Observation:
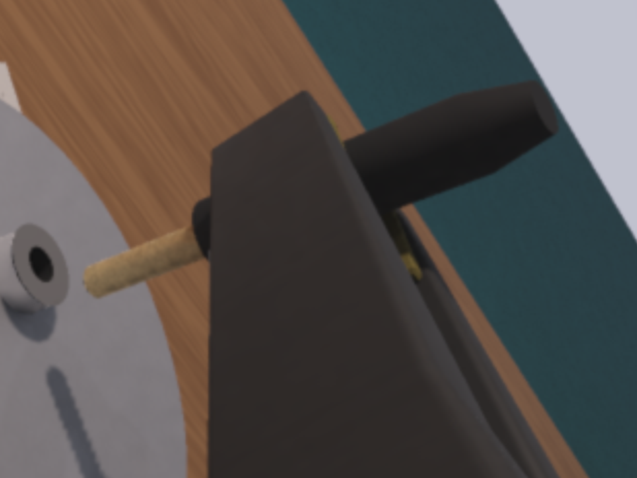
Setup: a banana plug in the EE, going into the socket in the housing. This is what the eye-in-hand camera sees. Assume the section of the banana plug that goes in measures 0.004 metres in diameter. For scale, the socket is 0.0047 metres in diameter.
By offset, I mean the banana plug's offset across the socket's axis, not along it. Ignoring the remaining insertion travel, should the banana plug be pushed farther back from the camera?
Yes.
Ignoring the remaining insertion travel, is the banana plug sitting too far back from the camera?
No.
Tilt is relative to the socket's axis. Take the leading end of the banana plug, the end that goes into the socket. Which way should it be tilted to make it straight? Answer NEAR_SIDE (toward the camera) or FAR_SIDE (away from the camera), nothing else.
NEAR_SIDE
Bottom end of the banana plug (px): (90,283)
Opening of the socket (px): (41,264)
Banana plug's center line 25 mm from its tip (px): (267,214)
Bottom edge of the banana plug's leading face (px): (95,294)
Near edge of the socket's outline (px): (31,268)
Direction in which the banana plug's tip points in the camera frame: [-0.75, 0.36, 0.56]
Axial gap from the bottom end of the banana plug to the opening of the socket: 6.2 mm
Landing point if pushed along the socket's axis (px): (50,300)
